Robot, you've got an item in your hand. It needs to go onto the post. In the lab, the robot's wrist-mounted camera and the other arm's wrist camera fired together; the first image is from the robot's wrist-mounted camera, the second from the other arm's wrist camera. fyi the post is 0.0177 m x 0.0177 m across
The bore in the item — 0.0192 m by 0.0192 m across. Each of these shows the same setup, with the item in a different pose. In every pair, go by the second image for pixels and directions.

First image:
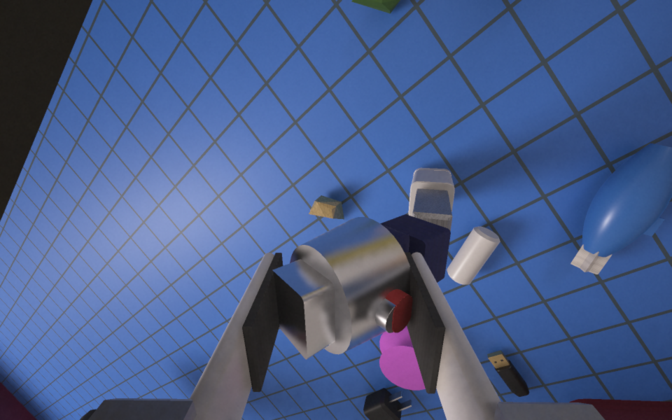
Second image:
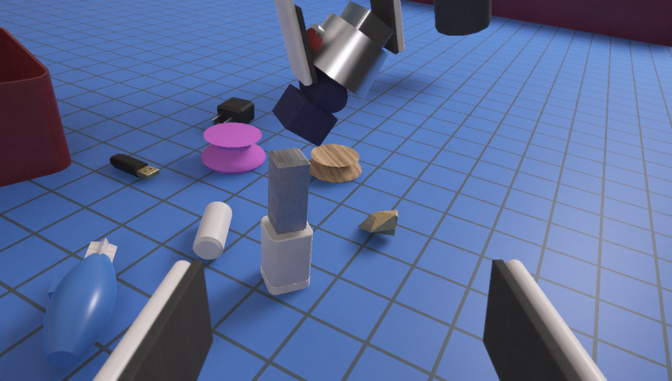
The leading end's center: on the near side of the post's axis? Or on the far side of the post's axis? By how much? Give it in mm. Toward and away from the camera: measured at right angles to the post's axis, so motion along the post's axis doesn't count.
Far side, 0.8 mm
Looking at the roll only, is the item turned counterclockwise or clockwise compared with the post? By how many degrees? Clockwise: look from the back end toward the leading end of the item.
0°
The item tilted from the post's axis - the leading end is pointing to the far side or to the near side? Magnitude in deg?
Near side, 13°
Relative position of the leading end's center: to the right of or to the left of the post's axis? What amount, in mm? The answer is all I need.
Right, 2.6 mm
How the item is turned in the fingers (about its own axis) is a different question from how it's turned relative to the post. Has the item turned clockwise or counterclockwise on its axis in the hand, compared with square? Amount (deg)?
0°
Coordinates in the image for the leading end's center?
x=295, y=128

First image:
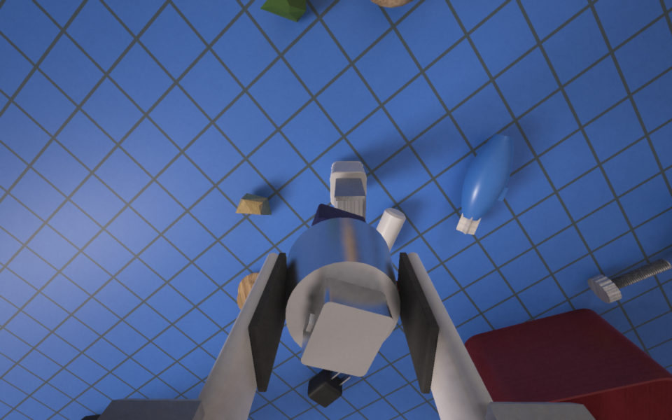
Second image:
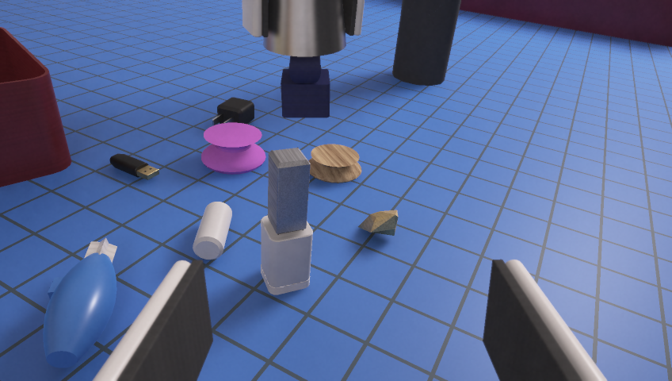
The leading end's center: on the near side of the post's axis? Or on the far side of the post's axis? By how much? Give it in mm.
Far side, 2.8 mm
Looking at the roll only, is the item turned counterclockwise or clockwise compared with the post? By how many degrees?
Clockwise, 21°
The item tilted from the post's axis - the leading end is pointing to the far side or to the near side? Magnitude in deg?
Far side, 1°
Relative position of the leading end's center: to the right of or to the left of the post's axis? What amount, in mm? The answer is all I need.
Right, 7.6 mm
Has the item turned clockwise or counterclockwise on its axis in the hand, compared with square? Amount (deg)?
Clockwise, 21°
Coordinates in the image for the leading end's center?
x=306, y=108

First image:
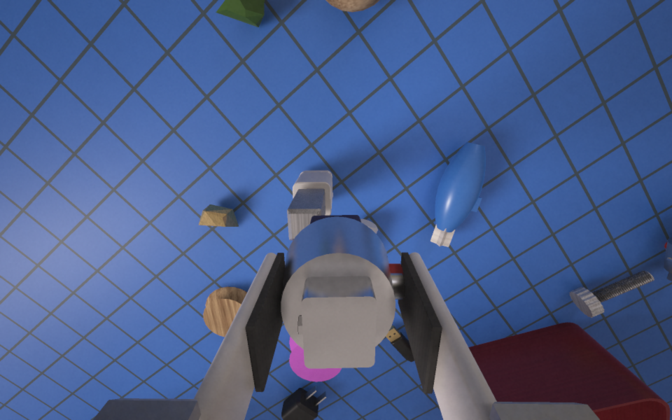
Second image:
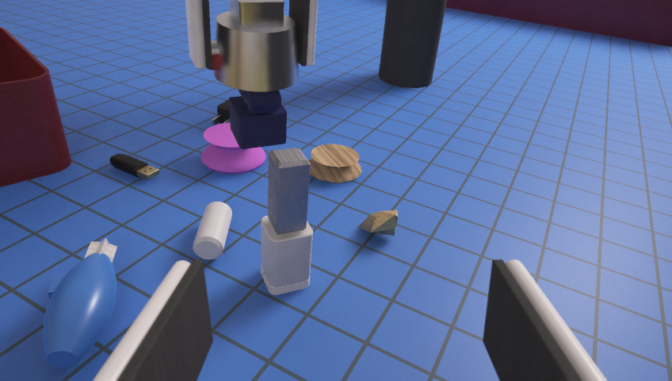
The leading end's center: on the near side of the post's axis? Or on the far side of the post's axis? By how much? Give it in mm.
Near side, 3.9 mm
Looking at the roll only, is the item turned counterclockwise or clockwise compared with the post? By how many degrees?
0°
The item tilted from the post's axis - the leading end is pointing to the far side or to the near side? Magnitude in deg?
Far side, 3°
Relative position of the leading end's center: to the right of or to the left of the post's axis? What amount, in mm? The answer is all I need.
Left, 15.9 mm
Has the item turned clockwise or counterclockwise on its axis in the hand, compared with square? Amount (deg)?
0°
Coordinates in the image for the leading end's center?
x=257, y=135

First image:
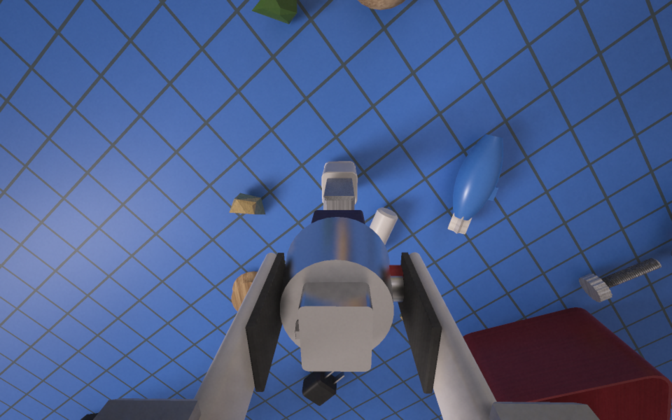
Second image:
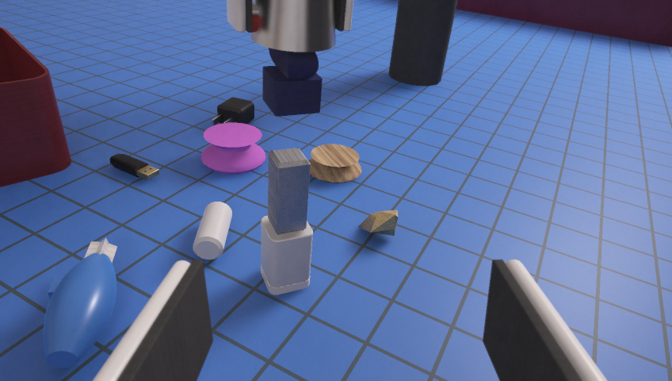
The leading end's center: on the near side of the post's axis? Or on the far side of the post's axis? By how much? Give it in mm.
0.0 mm
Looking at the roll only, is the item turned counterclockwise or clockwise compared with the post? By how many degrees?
0°
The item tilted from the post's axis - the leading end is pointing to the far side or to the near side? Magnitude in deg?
0°
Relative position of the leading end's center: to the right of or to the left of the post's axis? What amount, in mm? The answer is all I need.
0.0 mm
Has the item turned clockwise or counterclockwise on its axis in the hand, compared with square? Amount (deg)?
0°
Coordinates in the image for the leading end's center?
x=290, y=105

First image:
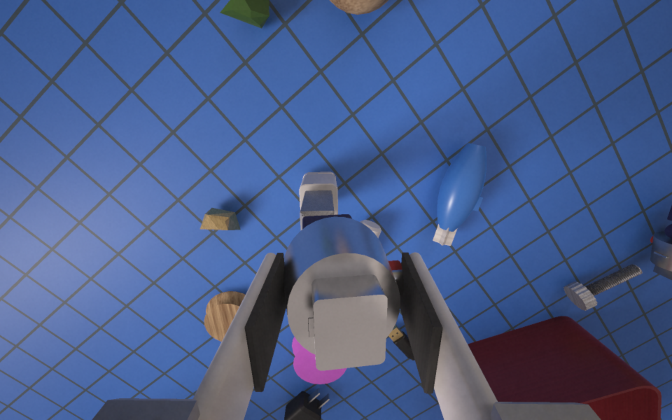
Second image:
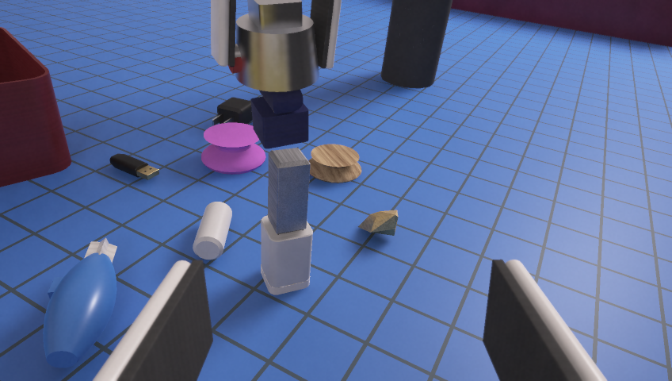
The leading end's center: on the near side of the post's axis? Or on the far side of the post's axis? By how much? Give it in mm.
Near side, 1.6 mm
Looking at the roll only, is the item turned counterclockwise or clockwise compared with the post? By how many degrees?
0°
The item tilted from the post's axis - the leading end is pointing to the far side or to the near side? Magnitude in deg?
Far side, 4°
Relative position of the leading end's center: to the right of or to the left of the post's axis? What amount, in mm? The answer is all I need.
Left, 4.7 mm
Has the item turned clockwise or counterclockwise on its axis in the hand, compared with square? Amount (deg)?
0°
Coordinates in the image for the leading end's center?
x=280, y=134

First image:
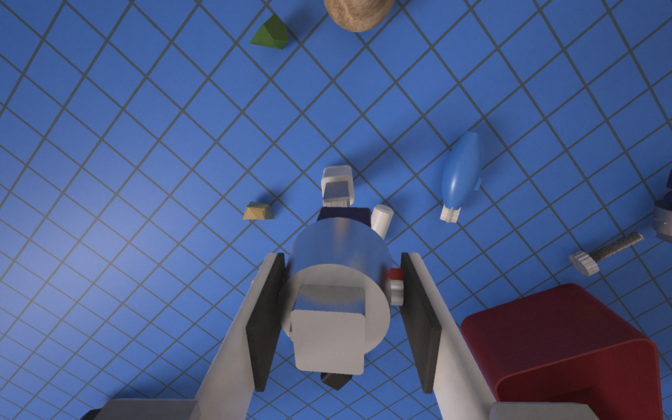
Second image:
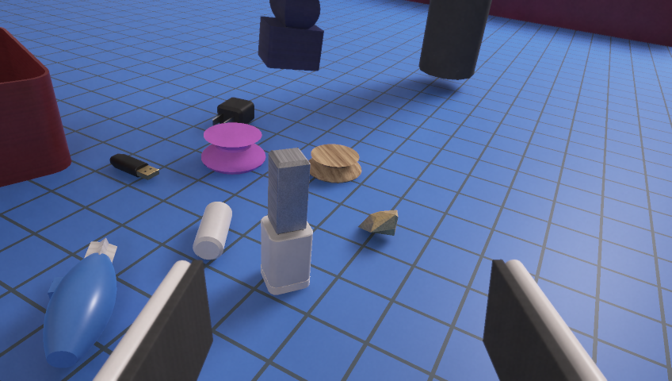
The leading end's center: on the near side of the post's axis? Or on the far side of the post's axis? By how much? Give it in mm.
Near side, 11.6 mm
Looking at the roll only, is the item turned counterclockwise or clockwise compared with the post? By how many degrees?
Clockwise, 5°
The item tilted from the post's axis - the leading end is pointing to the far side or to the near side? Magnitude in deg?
Near side, 3°
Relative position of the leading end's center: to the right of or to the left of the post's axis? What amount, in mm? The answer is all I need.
Left, 2.1 mm
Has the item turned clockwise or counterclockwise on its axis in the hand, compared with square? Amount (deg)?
0°
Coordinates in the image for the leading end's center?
x=287, y=62
